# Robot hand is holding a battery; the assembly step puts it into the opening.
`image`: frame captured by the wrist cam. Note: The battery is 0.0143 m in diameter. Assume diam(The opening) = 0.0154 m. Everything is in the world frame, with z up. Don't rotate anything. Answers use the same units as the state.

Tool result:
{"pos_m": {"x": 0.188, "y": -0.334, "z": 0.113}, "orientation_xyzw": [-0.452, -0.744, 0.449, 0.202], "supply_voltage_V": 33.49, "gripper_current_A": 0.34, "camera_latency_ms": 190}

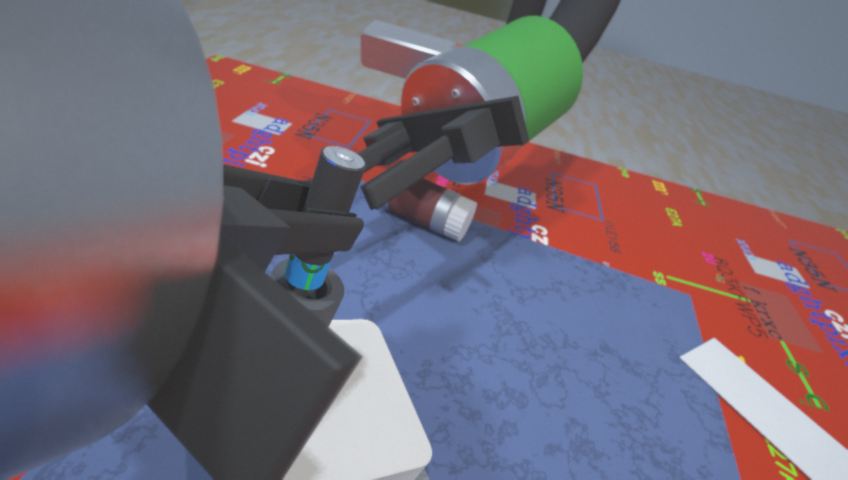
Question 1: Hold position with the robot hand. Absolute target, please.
{"x": 0.188, "y": -0.334, "z": 0.113}
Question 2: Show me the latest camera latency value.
190 ms
